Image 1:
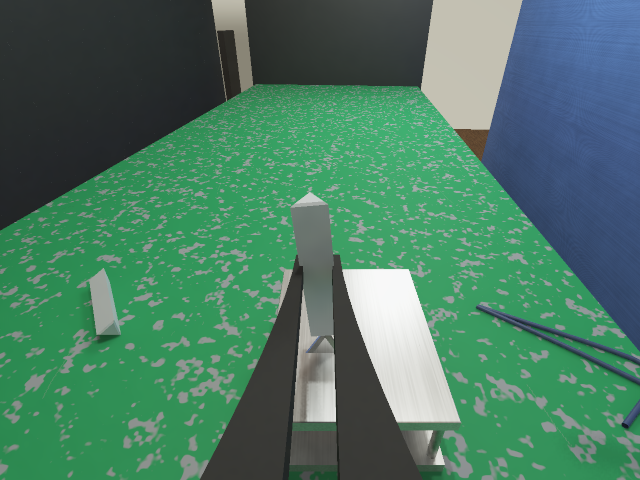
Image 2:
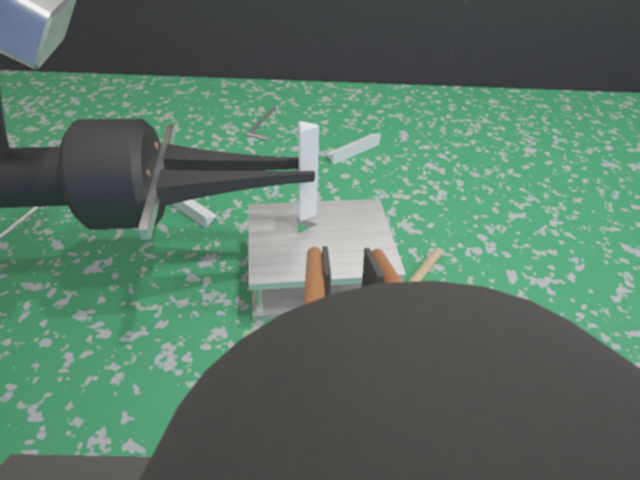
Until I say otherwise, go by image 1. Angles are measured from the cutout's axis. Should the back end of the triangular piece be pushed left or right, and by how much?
Right, 5°

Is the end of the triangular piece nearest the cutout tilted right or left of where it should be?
right
